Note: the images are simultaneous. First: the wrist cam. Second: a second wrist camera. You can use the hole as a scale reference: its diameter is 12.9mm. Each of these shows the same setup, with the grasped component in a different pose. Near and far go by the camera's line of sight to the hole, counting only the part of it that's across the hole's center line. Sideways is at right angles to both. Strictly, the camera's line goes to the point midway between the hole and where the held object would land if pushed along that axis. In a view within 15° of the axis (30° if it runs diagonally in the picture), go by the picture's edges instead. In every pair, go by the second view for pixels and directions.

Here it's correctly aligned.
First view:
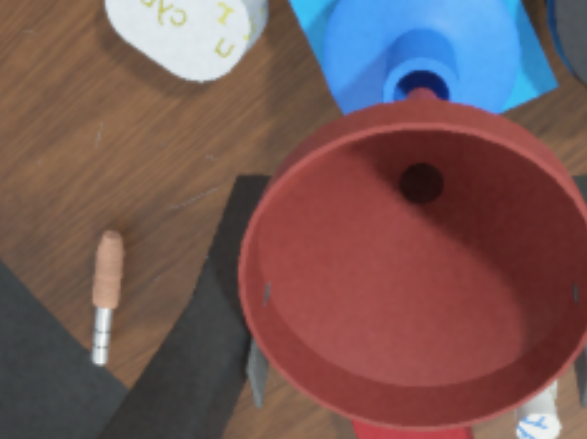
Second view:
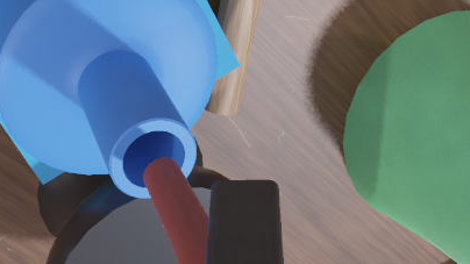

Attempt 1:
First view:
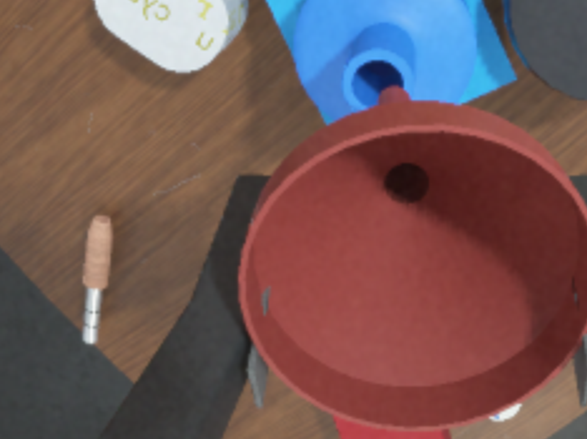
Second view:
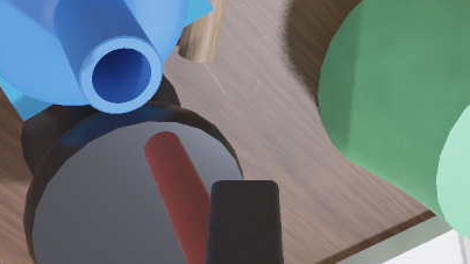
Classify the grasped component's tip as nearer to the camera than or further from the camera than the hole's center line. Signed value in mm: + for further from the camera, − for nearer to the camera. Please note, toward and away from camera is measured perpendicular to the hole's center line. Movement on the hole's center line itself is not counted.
5.4
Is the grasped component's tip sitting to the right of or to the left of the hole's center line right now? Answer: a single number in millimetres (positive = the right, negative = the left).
0.4
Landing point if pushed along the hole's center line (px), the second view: (133, 94)
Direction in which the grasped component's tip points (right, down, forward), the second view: [-0.34, -0.37, 0.86]

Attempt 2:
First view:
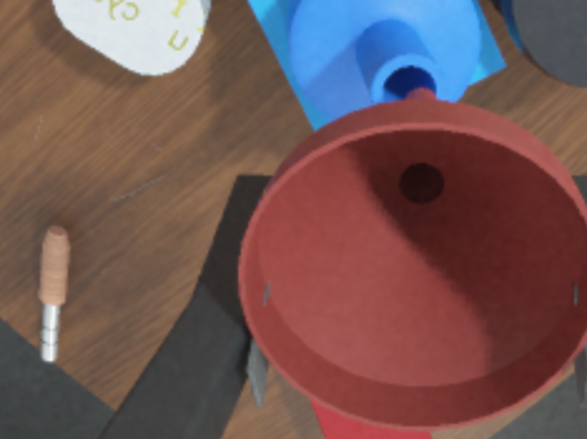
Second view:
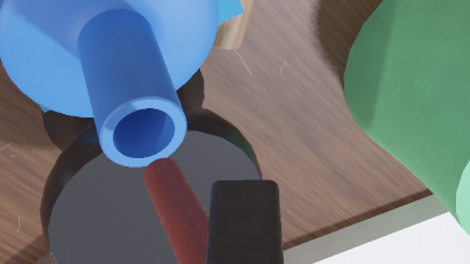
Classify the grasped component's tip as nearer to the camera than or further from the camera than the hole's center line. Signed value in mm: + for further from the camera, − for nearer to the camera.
1.0
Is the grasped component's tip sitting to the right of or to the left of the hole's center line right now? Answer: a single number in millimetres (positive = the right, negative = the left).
0.9
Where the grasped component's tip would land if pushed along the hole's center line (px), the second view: (149, 135)
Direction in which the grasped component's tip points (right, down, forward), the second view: [-0.35, -0.30, 0.89]

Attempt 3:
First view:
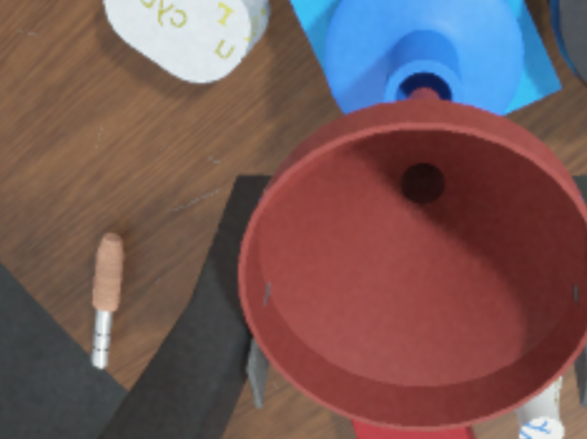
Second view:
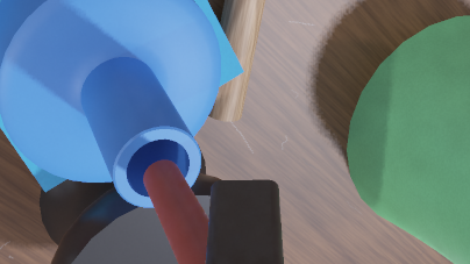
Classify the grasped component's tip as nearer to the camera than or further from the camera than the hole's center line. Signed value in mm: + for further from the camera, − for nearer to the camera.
-0.1
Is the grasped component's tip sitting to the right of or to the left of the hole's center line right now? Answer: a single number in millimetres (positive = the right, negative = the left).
-0.2
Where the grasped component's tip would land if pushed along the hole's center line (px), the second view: (157, 168)
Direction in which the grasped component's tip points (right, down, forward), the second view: [-0.35, -0.30, 0.89]

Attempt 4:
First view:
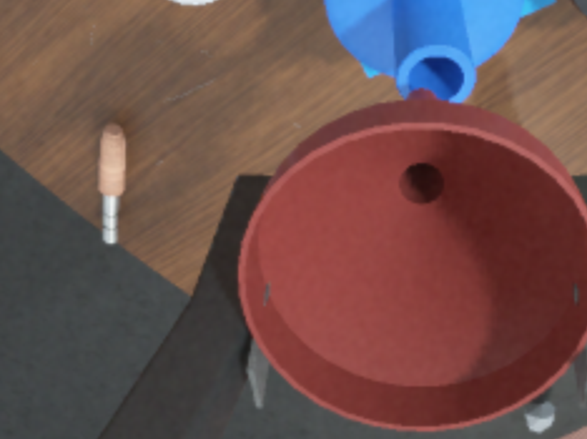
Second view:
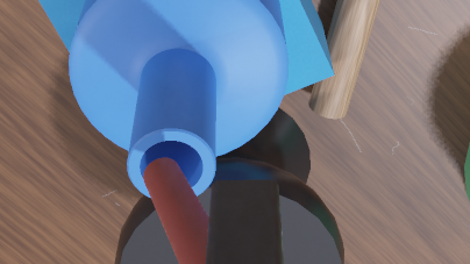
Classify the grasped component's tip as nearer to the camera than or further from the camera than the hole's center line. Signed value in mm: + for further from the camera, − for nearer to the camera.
-3.5
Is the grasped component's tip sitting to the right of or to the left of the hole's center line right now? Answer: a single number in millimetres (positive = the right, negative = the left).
-1.8
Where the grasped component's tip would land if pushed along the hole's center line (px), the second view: (163, 152)
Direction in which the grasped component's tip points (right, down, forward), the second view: [-0.35, -0.30, 0.89]

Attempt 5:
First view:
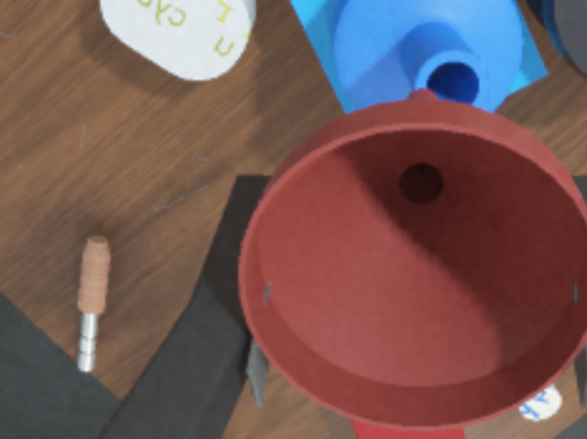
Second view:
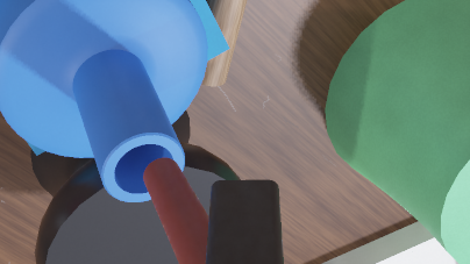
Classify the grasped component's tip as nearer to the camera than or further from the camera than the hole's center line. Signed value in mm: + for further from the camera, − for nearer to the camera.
-8.7
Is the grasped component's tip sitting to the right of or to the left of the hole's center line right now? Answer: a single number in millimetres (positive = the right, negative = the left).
2.8
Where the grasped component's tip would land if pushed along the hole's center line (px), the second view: (144, 133)
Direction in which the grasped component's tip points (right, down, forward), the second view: [-0.35, -0.30, 0.89]
